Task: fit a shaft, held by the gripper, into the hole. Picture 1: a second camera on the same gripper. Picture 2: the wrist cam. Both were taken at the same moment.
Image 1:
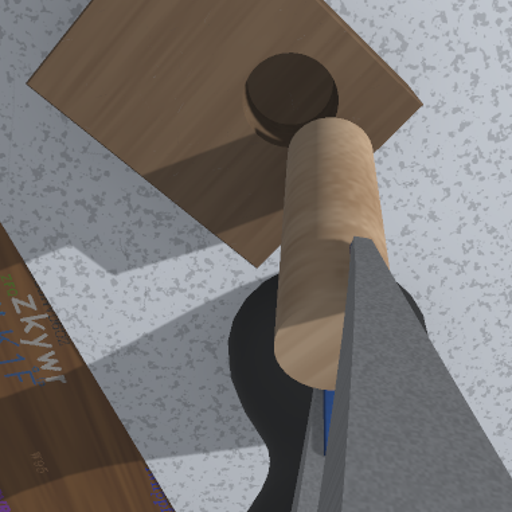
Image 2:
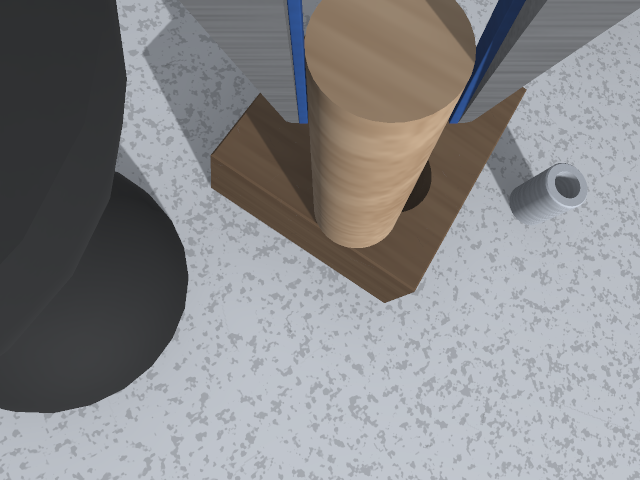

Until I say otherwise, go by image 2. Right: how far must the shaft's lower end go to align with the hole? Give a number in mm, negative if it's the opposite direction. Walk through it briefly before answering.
Leading end at (356, 207), hole at (390, 170)
Gap along the axis ≈ 4.8 mm
Pushed straight in, it lands at (352, 211)
Its miss has a component of 39.3 px left
Scale that way ≈ 2.66 px/mm
Offset = 39.3 / 2.66 = 14.8 mm
Final answer: 14.8
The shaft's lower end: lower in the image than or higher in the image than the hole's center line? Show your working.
Leading end at (356, 207), hole at (390, 170)
Gap along the axis ≈ 4.8 mm
Pushed straight in, it lands at (352, 211)
Its miss has a component of 43.5 px down in the image
Scale that way ≈ 2.61 px/mm
Offset = 43.5 / 2.61 = 16.7 mm
Final answer: Lower
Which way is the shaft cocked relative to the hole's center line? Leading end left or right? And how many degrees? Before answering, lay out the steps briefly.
Leading end at (356, 207)
50 mm back along its center line: (369, 144)
If it were straight, that would be at (410, 145)
The difference has a component of 40.0 px left
At about 3.85 px/mm, that's 40.0 / 3.85 = 10.4 mm
Its rear end leans asin(10.4 / 50) = 12° that way, so its leading end points right
Final answer: Right, 12 deg
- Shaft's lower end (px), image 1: (330, 156)
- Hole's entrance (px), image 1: (290, 101)
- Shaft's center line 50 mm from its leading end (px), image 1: (333, 245)
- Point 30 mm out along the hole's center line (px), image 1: (290, 125)
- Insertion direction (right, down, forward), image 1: [-0.04, -0.39, 0.92]
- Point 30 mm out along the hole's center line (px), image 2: (423, 134)
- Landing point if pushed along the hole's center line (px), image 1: (329, 151)
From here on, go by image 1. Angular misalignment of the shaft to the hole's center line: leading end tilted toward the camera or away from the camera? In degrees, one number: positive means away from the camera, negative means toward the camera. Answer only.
-12
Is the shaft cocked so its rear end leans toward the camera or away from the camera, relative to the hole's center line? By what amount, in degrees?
Away, 12 deg
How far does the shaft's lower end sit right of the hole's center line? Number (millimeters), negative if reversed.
11.4
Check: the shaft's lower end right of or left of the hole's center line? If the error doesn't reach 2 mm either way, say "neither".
Right
